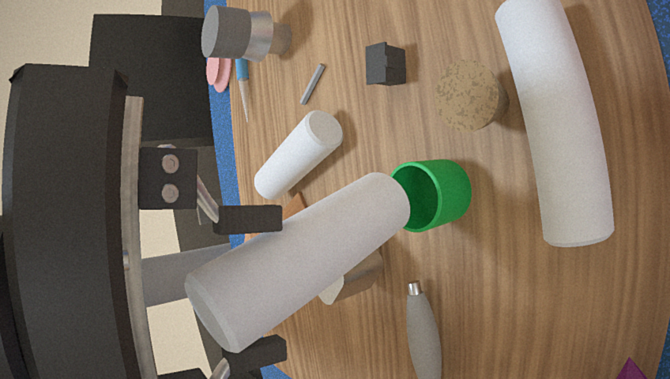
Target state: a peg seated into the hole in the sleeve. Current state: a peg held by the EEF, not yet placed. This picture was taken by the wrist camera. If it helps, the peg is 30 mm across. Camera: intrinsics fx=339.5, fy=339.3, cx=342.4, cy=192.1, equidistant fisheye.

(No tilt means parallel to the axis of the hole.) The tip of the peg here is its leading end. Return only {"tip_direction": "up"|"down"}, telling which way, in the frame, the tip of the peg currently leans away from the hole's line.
{"tip_direction": "up"}
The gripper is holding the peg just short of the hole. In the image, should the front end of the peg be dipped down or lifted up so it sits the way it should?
down
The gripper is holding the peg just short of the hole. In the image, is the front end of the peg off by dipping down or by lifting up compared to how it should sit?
up
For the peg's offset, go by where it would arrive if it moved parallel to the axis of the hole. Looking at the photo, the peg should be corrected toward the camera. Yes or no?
Yes
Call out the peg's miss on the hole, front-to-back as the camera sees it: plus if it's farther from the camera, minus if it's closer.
+9.5 mm
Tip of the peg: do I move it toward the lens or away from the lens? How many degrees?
Toward the lens, 2°
